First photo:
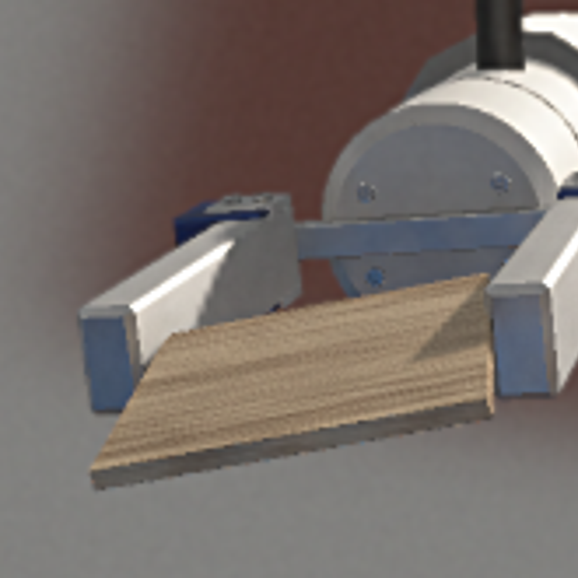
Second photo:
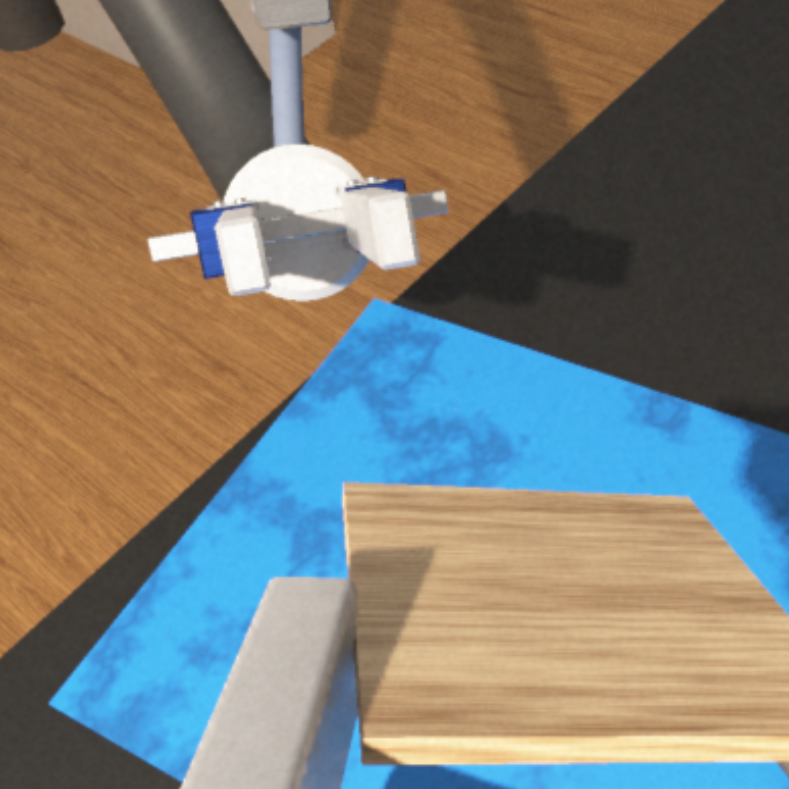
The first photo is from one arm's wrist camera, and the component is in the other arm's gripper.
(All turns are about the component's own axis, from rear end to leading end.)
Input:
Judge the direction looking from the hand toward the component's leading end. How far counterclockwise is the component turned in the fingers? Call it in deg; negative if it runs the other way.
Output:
-5
